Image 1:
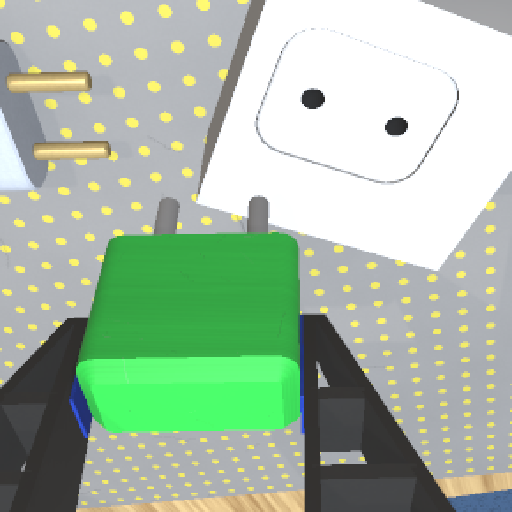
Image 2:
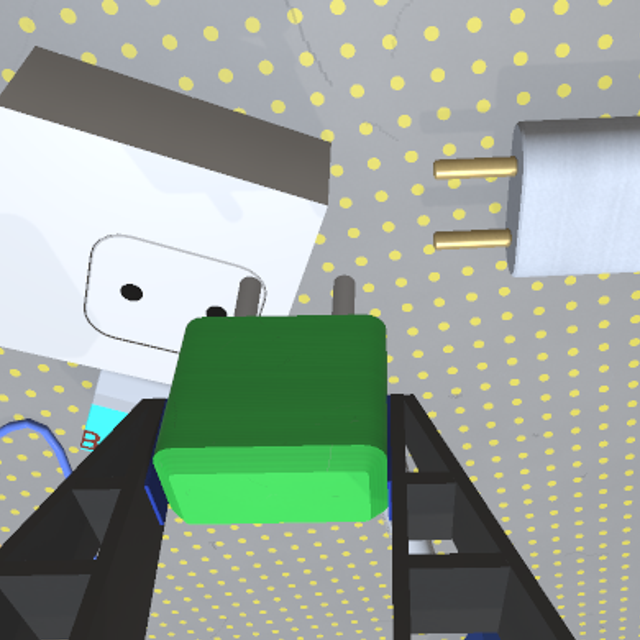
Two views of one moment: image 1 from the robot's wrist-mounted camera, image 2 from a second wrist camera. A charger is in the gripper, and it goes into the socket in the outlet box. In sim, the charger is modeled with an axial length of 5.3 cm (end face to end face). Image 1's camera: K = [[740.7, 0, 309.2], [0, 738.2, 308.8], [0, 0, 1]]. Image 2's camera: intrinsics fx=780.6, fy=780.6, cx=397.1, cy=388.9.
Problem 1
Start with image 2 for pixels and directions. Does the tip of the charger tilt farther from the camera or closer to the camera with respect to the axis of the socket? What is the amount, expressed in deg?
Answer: Closer, 2 degrees
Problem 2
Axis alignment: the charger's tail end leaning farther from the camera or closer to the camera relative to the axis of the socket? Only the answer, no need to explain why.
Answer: Farther
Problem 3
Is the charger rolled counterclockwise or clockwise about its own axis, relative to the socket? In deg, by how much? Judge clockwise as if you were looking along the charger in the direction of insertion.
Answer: Counterclockwise, 21 degrees
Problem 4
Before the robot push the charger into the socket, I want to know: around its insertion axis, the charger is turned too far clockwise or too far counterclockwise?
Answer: Too far counterclockwise
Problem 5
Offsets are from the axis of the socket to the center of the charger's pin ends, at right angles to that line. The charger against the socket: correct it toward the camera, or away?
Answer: away
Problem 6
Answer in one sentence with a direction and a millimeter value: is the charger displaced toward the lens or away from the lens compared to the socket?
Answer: It is displaced 22.2 mm toward the lens.
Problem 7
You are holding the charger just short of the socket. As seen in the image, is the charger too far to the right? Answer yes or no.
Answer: Yes
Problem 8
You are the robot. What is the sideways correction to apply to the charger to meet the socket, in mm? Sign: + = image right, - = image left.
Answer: -24.5 mm
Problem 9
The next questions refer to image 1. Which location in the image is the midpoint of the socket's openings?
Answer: (355, 113)
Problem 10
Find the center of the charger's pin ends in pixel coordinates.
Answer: (214, 203)
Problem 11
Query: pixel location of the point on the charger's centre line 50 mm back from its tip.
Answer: (192, 392)
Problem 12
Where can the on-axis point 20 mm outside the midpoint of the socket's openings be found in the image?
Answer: (359, 173)
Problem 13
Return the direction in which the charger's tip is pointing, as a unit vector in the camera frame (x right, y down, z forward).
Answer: [-0.01, -0.73, 0.68]
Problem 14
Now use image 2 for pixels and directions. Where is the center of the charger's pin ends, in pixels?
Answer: (297, 282)
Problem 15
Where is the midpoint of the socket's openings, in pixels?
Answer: (174, 303)
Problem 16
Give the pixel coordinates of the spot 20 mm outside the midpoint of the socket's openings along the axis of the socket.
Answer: (158, 364)
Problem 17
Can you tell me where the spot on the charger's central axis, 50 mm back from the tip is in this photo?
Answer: (275, 483)
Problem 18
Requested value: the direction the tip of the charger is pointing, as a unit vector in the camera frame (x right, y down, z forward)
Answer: [-0.01, -0.73, 0.68]
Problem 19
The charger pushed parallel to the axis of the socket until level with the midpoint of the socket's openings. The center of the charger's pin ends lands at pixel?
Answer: (300, 248)
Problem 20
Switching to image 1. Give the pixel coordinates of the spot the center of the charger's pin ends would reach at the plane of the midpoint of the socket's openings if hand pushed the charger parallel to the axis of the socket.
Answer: (219, 168)
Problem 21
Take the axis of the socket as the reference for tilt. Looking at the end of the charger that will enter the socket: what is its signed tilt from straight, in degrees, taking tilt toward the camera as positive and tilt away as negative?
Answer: -2°
